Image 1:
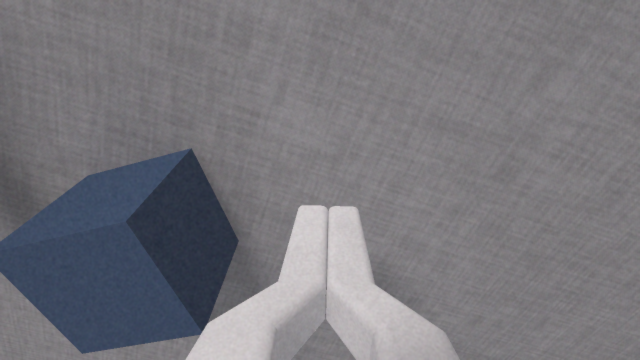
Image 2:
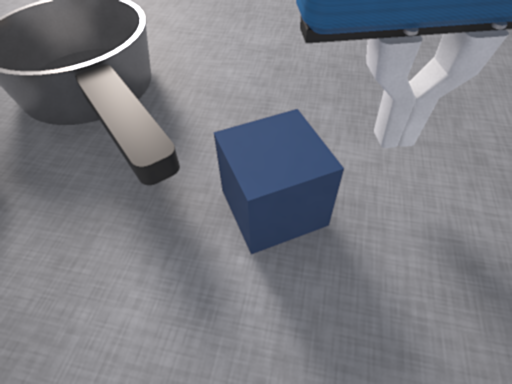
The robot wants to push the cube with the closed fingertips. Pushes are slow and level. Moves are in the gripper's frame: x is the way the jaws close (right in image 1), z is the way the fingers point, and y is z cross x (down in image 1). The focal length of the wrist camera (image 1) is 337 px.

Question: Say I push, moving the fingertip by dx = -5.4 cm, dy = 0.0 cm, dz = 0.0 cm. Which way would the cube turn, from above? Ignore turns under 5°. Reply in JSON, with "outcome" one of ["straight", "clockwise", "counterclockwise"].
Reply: {"outcome": "counterclockwise"}

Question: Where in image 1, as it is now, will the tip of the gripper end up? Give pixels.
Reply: (154, 221)

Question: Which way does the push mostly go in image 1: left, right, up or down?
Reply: left

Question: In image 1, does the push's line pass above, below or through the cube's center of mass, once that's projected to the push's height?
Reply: Above it
